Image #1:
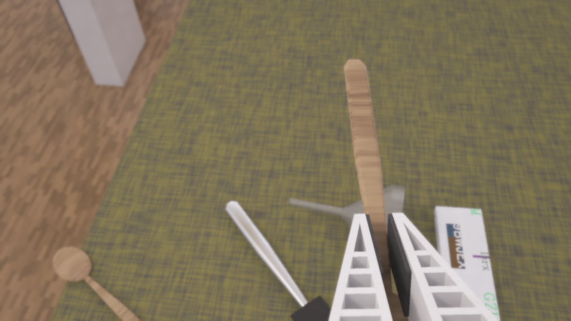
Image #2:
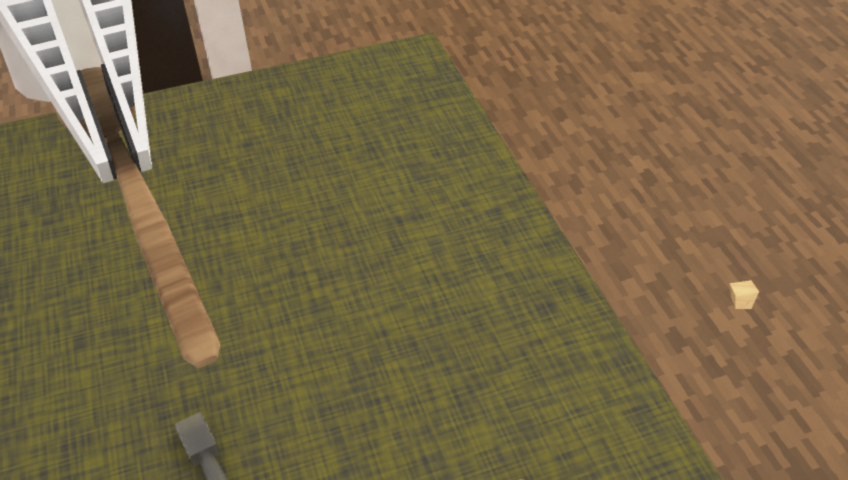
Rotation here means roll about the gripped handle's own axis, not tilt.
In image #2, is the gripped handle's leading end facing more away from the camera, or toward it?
Toward

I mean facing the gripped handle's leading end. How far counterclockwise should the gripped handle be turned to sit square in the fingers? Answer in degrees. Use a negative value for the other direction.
-4

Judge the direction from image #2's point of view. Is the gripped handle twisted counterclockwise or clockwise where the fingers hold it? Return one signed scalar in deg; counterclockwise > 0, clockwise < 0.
4
